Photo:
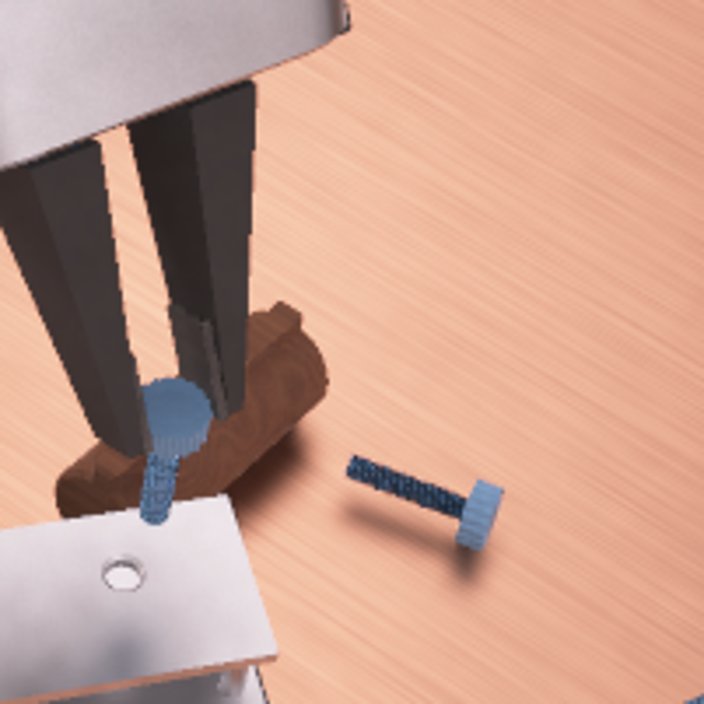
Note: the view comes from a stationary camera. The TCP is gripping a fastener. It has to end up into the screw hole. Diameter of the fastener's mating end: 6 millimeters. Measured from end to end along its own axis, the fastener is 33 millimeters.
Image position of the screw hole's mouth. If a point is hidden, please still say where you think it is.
(123, 572)
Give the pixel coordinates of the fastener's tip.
(154, 513)
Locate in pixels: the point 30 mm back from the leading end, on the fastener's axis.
(170, 417)
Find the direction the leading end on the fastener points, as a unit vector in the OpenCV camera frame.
[-0.13, 0.66, 0.74]
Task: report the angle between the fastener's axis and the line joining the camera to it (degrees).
36 degrees
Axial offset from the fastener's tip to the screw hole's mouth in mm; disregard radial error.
20 mm
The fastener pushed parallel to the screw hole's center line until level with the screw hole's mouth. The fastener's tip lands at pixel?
(144, 571)
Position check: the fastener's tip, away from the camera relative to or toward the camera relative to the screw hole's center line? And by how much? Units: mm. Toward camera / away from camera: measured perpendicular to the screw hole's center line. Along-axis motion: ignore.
away, 1 mm
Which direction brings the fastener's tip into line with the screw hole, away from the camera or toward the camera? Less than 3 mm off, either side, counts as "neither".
neither
